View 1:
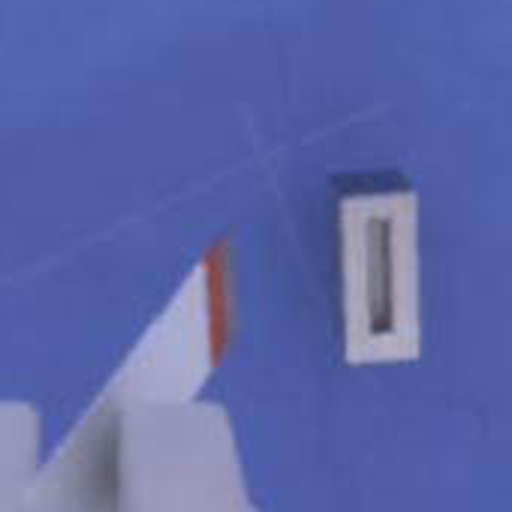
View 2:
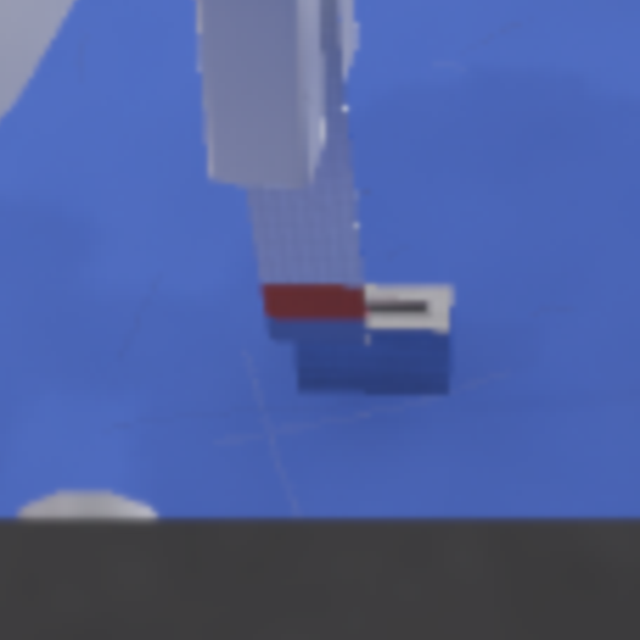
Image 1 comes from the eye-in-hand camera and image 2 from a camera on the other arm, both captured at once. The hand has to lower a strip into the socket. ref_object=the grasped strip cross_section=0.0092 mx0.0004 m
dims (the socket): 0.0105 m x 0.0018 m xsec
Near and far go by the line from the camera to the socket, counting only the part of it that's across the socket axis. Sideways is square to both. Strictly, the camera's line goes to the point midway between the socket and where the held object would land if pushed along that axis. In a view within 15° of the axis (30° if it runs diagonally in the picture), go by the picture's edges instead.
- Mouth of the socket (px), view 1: (380, 279)
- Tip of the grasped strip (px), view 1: (232, 278)
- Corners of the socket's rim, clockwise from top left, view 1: (368, 222), (389, 220), (392, 335), (372, 336)
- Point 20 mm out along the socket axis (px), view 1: (419, 352)
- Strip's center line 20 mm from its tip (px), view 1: (176, 358)
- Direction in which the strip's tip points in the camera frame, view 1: [0.29, -0.36, 0.89]
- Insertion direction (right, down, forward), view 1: [0.00, -0.35, 0.94]
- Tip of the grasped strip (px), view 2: (319, 340)
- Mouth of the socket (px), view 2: (374, 306)
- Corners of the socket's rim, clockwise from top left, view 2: (322, 298), (427, 301), (426, 313), (319, 310)
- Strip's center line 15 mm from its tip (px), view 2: (308, 252)
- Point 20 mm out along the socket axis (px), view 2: (369, 147)
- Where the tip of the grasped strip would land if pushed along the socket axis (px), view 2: (322, 401)
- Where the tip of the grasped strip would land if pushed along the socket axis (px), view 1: (224, 253)

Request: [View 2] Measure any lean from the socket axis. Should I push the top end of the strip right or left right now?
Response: Right

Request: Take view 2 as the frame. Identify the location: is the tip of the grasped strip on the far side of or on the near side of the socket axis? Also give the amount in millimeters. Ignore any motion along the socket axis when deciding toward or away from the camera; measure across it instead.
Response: 13.0 mm to the near side

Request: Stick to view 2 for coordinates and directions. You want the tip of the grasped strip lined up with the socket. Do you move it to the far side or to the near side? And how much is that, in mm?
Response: 13.0 mm to the far side

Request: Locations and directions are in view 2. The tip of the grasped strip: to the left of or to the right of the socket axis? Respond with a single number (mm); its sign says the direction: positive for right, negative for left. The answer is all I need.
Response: -5.3

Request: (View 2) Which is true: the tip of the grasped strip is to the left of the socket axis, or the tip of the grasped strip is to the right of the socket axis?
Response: Left

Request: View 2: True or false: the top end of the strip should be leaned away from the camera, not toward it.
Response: True

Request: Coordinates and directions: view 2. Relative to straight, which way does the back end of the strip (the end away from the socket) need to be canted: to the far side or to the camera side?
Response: Far side

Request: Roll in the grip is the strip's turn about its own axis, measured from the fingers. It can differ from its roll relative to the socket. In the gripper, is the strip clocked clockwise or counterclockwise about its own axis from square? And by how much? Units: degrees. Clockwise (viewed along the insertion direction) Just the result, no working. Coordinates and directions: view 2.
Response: 5° counterclockwise

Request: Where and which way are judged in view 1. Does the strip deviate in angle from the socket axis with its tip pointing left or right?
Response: Right
